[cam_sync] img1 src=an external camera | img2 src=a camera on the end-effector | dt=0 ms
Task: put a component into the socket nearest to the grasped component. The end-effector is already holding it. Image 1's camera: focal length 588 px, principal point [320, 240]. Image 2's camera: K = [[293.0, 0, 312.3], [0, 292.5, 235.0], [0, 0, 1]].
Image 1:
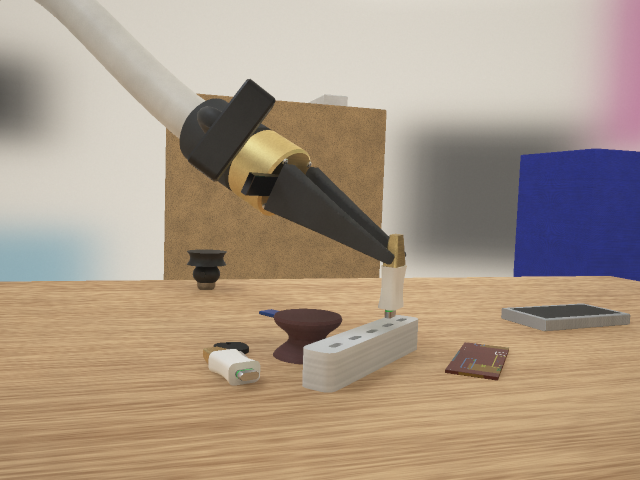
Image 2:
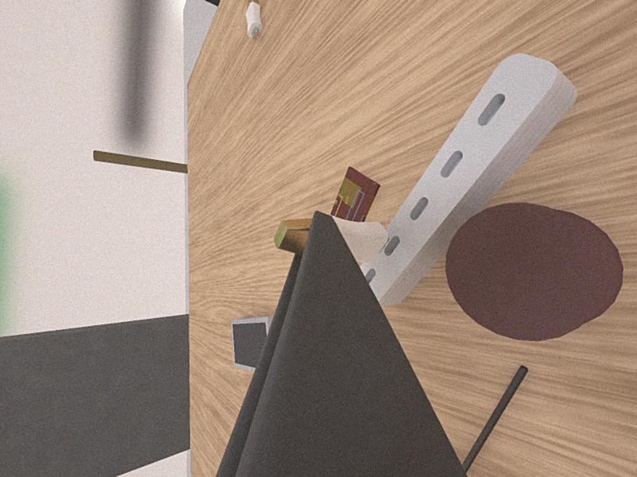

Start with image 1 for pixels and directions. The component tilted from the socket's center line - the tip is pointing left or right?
Left
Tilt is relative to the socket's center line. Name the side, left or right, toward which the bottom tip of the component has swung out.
left
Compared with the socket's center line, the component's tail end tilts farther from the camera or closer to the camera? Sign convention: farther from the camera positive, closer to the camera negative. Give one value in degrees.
-3
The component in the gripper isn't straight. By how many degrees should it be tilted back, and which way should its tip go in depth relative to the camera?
3°, tip toward the camera
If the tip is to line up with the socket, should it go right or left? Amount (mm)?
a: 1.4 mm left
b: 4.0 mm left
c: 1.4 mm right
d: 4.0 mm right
a
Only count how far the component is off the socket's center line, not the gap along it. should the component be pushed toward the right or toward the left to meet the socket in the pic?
toward the left
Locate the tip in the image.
[389, 316]
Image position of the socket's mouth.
[387, 325]
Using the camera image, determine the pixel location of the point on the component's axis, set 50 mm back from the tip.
[395, 248]
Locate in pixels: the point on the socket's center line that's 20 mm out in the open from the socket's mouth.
[388, 297]
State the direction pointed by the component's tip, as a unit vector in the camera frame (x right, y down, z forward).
[-0.07, 0.99, 0.13]
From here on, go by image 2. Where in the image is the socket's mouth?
[391, 246]
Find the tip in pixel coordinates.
[382, 243]
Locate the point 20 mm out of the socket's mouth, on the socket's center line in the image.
[365, 245]
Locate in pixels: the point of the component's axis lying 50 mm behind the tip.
[300, 236]
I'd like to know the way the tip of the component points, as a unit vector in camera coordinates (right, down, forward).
[0.83, 0.08, 0.56]
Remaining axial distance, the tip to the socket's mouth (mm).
6.5 mm
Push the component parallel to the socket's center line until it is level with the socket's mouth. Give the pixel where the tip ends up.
[390, 243]
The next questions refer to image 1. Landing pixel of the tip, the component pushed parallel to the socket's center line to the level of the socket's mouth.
[389, 325]
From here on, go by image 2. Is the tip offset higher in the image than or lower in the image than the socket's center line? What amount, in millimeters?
Higher, 1.1 mm
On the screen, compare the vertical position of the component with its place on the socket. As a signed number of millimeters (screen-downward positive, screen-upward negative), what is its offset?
-1.1 mm
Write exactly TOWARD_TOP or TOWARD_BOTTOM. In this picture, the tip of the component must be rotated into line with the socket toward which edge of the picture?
TOWARD_TOP
